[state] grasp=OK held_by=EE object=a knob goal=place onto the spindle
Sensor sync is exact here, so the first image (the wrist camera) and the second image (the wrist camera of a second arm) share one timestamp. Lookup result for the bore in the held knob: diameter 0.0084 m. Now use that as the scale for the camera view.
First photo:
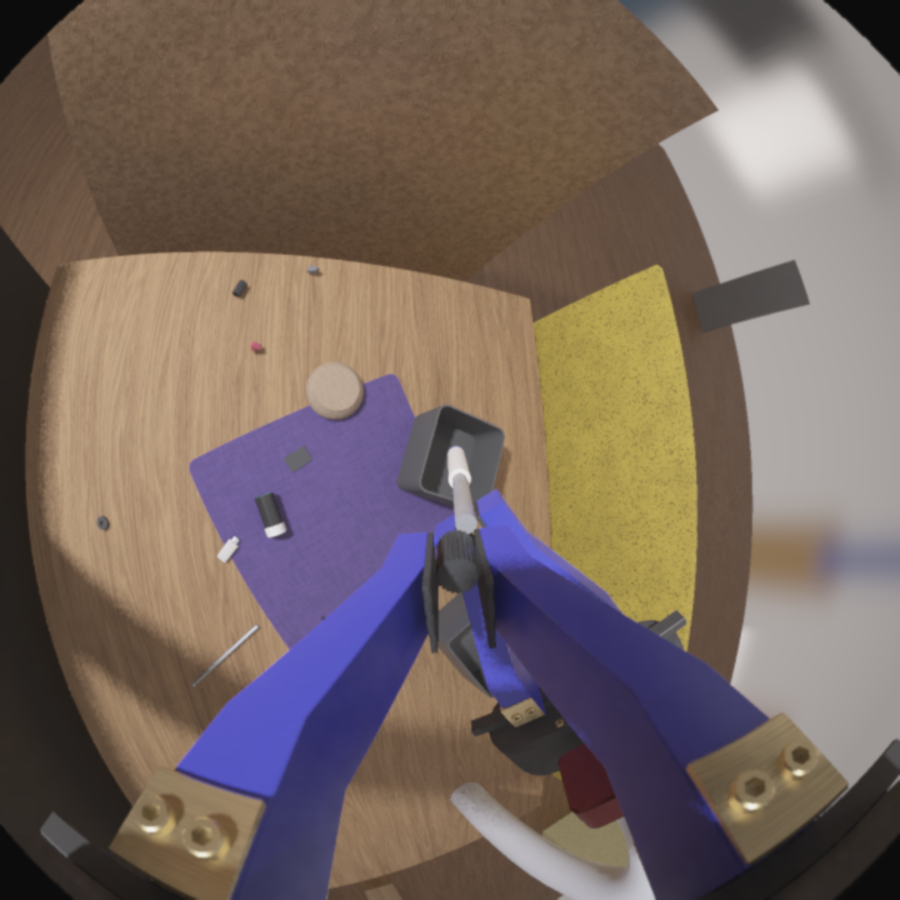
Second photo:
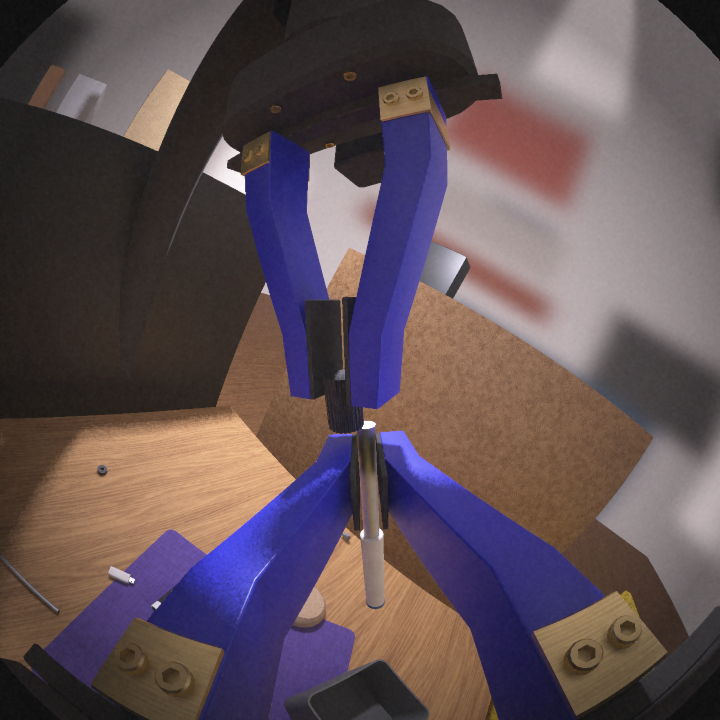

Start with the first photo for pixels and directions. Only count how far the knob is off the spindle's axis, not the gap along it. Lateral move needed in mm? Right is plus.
4.8 mm
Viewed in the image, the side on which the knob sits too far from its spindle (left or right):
Left
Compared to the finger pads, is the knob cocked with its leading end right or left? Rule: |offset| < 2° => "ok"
ok
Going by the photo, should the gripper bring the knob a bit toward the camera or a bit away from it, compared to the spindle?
A bit toward the camera, 7.6 mm.
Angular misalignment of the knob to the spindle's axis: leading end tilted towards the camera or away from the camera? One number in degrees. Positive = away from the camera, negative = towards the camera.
-3
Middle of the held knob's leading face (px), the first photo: [455, 545]
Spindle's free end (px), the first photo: [466, 524]
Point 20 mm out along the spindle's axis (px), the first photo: [469, 547]
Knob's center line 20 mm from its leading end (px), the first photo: [457, 574]
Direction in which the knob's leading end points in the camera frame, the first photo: [-0.02, -0.24, 0.97]
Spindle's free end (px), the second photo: [365, 424]
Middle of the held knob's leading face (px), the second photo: [346, 425]
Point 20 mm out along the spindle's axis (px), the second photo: [363, 378]
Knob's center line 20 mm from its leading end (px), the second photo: [341, 377]
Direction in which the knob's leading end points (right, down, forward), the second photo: [0.08, 0.97, 0.25]
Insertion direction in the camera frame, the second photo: [0.05, 0.98, 0.21]
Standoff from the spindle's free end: 0.0022 m
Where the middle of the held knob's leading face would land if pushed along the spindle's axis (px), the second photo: [346, 430]
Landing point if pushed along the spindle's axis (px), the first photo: [455, 543]
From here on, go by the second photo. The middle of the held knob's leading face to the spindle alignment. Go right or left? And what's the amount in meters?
Right, 0.0078 m
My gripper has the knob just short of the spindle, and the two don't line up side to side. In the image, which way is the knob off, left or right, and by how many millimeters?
Left, 7.8 mm
